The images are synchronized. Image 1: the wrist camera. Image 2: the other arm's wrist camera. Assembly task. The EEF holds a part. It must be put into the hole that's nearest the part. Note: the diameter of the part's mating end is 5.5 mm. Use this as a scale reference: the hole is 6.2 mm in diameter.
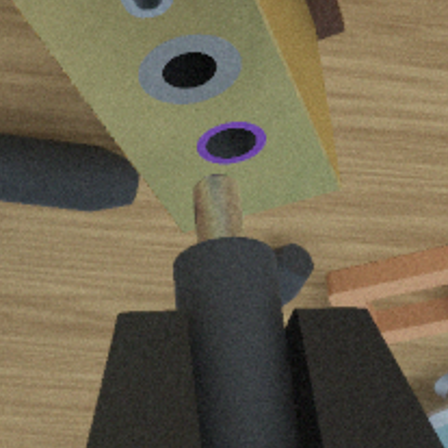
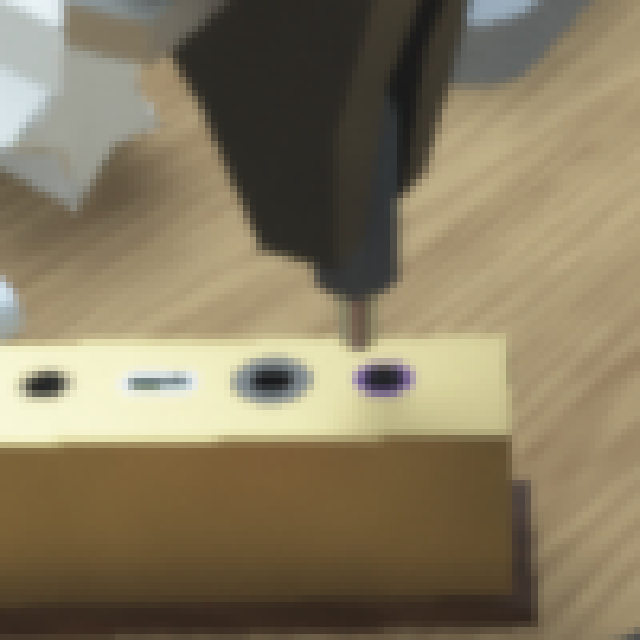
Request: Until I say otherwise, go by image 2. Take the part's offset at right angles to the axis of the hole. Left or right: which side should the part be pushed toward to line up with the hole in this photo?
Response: right
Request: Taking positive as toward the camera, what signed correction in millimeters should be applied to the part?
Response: -2 mm
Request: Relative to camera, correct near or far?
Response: Far
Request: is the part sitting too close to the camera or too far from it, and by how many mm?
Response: too close to the camera, 2 mm
